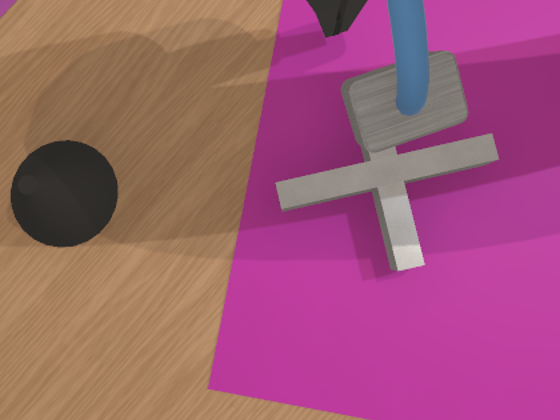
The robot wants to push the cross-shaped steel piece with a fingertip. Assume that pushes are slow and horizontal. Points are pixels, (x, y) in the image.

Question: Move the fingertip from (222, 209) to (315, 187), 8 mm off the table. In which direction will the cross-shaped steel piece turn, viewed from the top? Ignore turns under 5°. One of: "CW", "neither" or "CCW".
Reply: neither
